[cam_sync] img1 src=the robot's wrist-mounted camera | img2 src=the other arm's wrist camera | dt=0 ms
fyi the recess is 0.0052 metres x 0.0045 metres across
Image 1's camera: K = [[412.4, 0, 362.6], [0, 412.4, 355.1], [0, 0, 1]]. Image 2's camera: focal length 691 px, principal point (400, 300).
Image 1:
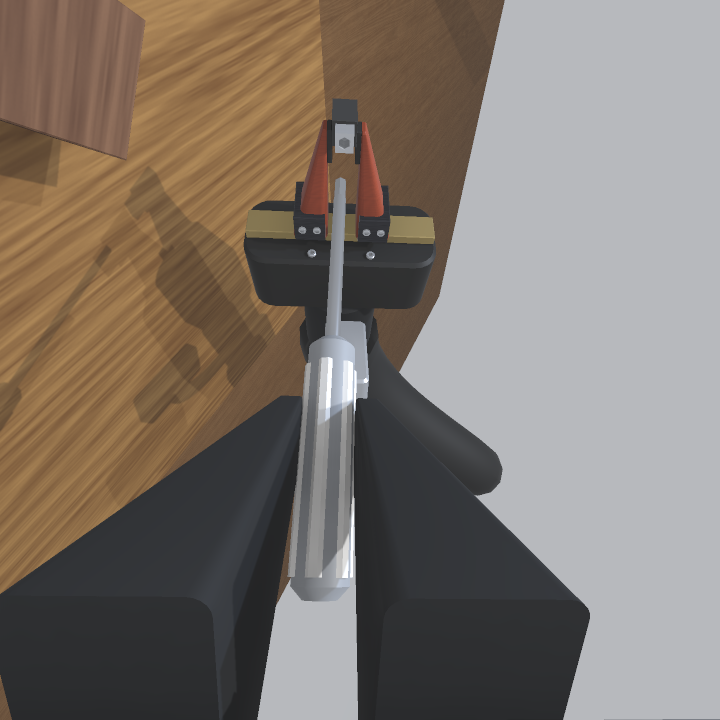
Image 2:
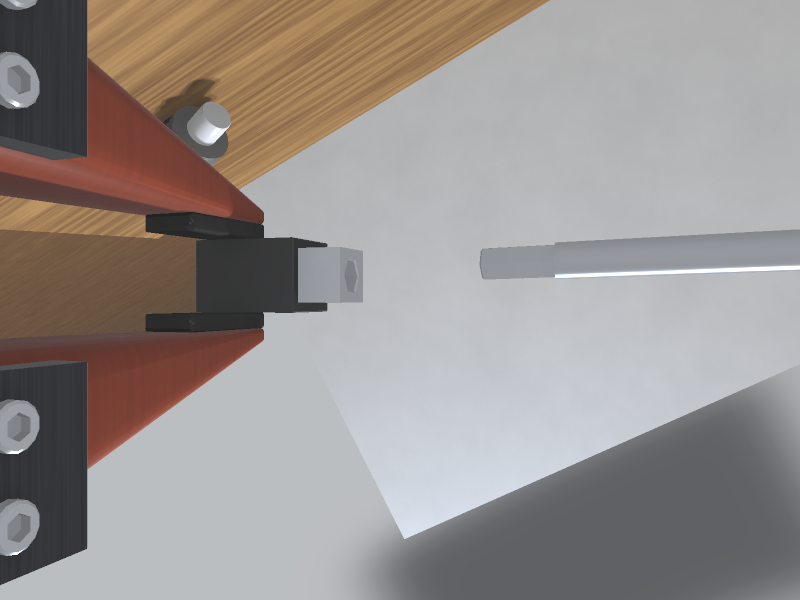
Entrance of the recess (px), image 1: (344, 143)
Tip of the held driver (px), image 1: (340, 181)
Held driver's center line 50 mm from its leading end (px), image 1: (335, 278)
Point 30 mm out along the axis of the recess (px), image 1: (343, 189)
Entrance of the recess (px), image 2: (351, 275)
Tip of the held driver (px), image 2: (483, 263)
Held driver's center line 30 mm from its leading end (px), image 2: (721, 253)
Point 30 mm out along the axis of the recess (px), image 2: (551, 273)
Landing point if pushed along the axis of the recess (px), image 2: (343, 266)
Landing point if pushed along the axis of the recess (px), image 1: (341, 150)
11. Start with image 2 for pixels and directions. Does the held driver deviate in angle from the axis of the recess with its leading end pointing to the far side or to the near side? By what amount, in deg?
Far side, 3°
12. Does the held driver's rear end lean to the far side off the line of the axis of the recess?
No
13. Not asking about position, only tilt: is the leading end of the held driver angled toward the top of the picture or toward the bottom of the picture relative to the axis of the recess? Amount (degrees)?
Down, 1°
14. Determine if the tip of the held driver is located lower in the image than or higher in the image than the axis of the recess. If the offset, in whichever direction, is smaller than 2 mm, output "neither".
neither
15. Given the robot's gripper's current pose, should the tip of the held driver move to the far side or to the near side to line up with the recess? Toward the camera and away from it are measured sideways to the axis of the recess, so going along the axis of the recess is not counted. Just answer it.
Far side
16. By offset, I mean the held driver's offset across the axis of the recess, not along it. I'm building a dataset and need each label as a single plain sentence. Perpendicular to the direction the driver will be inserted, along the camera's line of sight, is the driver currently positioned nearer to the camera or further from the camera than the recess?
It is positioned nearer to the camera.
